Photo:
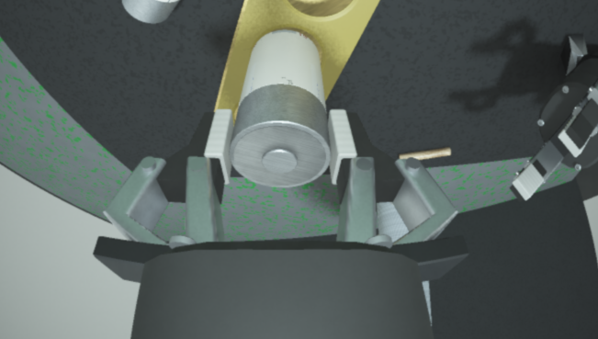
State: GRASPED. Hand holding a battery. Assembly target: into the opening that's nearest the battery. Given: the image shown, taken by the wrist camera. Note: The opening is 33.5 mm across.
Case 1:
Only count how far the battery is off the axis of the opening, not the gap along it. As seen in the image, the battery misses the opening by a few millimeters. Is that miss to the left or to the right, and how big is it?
To the left, 2 mm
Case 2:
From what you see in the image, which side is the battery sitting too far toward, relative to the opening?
The left
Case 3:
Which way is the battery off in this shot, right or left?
It's off to the left.
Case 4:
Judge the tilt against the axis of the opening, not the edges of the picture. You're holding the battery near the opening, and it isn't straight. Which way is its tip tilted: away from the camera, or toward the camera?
toward
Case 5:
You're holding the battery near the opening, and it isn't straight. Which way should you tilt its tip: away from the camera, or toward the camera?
away
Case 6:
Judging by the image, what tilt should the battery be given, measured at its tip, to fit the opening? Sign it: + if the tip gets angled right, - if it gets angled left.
-3°
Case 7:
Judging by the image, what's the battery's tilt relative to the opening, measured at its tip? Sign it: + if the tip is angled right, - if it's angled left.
3°
